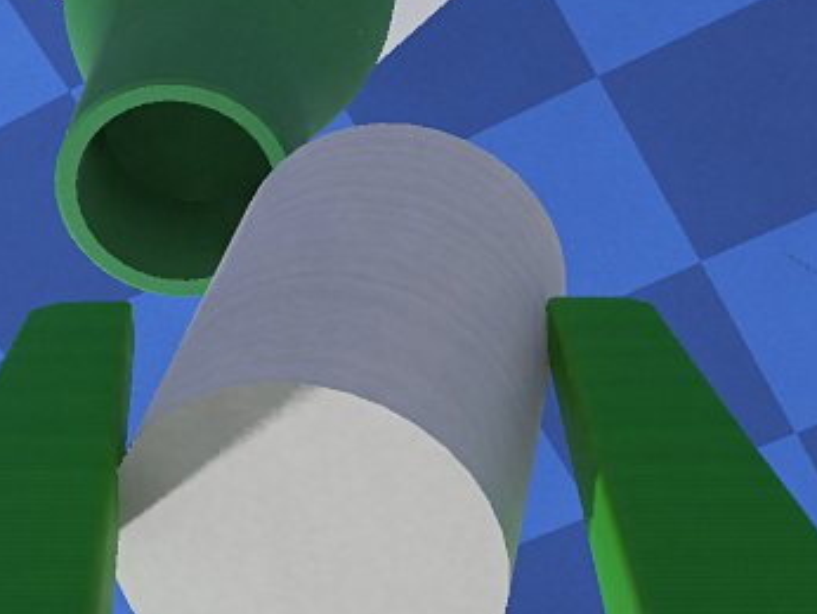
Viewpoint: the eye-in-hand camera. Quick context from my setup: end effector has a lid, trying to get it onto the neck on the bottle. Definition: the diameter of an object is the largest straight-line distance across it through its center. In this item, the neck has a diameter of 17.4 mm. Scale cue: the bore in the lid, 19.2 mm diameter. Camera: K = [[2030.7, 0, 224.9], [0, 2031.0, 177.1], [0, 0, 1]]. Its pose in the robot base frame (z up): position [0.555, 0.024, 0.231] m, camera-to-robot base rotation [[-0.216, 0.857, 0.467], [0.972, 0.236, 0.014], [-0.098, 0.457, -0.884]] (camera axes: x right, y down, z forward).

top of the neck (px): (176, 192)
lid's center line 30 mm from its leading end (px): (308, 542)
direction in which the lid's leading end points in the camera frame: [0.24, -0.44, 0.86]
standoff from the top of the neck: 8.1 mm
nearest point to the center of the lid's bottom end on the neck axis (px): (161, 249)
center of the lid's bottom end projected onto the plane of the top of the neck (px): (403, 212)
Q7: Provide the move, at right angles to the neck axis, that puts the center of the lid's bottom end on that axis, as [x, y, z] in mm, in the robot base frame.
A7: [2.7, -15.6, 0.0]
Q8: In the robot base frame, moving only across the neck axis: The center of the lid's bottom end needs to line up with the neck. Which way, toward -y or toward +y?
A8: -y
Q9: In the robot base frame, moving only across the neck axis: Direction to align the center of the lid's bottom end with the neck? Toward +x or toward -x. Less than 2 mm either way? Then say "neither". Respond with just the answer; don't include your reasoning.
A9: +x
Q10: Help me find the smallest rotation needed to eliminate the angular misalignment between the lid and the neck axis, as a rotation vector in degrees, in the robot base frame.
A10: [-8, -2, 0]
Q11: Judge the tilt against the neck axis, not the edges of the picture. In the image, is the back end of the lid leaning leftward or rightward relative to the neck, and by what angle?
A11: Leftward, 8°
